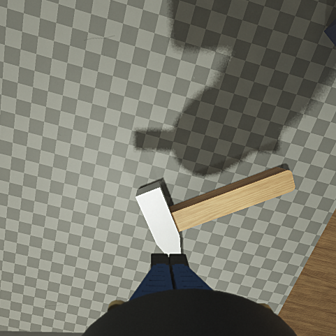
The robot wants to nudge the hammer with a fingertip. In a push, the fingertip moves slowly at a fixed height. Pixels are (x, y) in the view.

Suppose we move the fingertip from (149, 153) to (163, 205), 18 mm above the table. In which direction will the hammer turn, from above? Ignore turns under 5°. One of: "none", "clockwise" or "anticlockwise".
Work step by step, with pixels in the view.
In the view, it goes mostly down.
The center of mass is at (166, 219).
The push's line passes through the center of mass.
Pushing down, through the center of mass, slides it with almost no turn.
Answer: none
